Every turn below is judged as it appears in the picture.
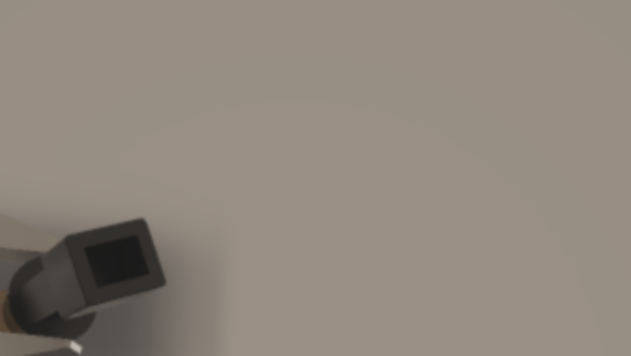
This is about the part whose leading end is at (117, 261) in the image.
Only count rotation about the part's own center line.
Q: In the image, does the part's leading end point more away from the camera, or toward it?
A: Toward

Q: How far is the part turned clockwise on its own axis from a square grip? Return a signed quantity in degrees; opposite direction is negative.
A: -27
